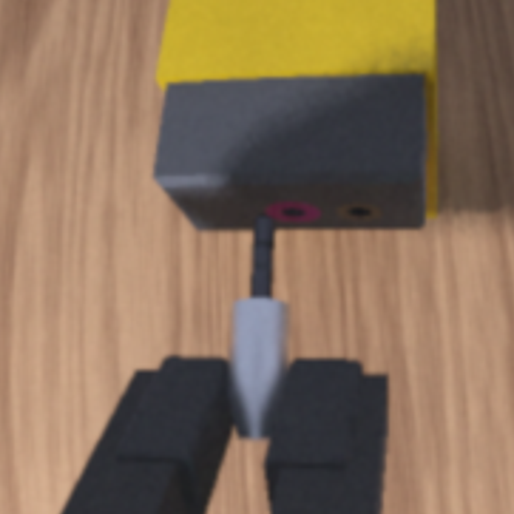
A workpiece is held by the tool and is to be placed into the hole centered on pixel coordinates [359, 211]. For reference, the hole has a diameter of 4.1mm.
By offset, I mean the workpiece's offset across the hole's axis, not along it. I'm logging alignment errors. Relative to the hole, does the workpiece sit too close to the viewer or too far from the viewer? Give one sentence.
It sits too close to the viewer.
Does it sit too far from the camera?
No.
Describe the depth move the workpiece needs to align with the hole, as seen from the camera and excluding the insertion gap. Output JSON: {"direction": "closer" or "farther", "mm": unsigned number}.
{"direction": "farther", "mm": 4.0}
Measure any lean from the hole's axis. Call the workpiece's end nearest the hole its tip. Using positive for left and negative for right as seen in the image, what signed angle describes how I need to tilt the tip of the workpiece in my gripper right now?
-2°
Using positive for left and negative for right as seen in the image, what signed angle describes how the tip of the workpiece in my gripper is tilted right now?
2°
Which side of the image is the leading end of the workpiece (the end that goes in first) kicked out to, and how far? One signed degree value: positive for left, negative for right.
2°
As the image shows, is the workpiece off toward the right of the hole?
No
